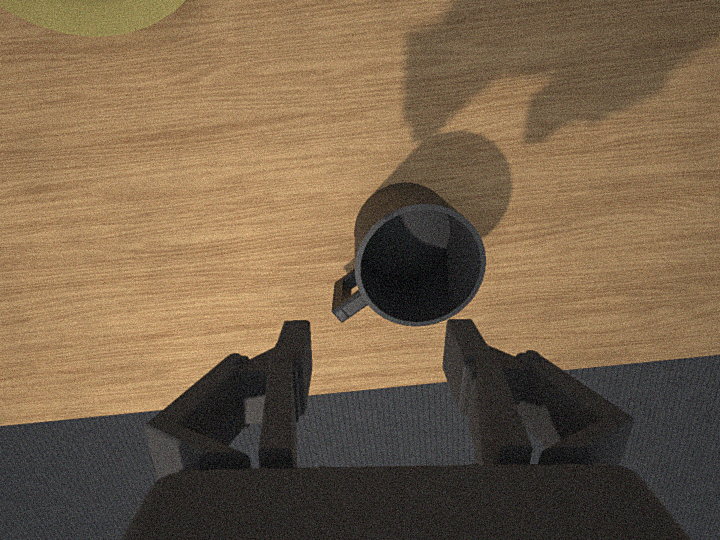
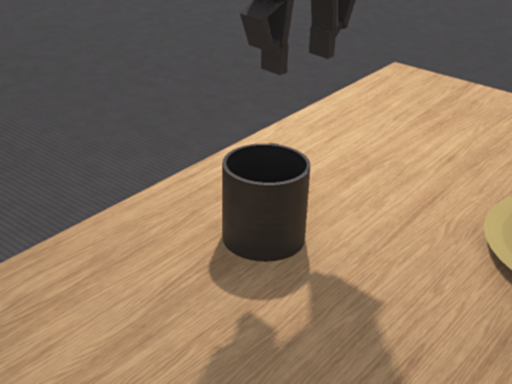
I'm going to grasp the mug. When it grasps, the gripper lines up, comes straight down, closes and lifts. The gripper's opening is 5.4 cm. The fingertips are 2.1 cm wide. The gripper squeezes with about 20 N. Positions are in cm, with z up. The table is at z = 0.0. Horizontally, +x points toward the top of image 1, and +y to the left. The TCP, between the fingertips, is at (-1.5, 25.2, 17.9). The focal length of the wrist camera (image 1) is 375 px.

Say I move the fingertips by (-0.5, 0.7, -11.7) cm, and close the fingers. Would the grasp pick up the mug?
Yes.

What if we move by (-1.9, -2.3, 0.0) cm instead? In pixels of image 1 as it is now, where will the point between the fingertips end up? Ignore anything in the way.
(430, 383)

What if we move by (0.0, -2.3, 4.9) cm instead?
(469, 439)
